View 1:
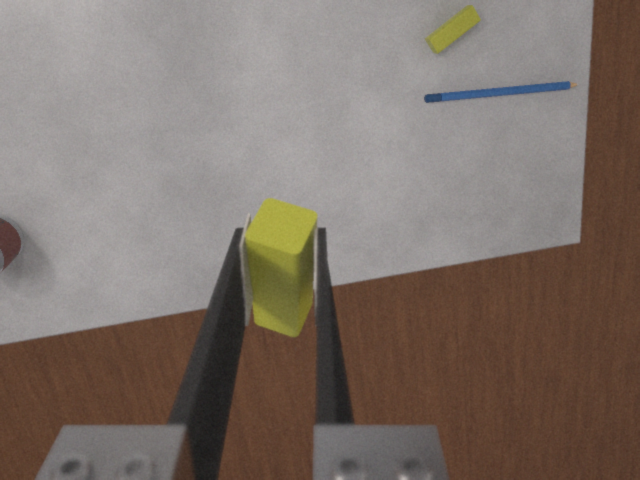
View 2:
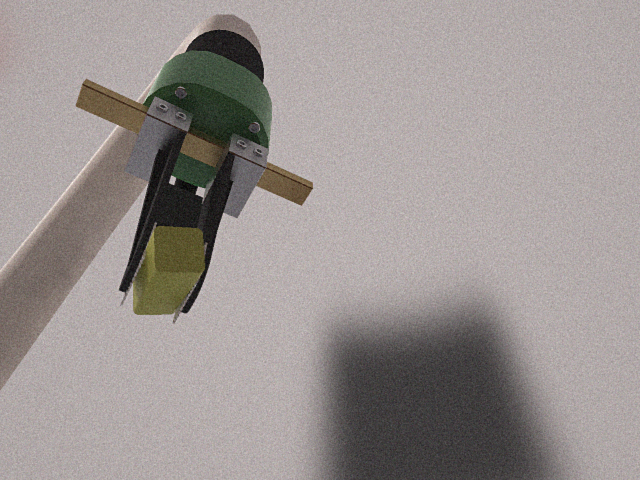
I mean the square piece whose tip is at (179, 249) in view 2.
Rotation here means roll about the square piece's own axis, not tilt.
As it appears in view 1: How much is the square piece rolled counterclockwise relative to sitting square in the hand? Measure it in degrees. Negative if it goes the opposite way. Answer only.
-20
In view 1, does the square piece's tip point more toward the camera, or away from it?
Away
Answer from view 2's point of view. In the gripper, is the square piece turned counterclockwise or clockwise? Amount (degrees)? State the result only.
20 deg counterclockwise
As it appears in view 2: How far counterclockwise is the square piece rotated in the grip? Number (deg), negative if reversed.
+20
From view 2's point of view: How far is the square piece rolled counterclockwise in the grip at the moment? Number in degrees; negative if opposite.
+20
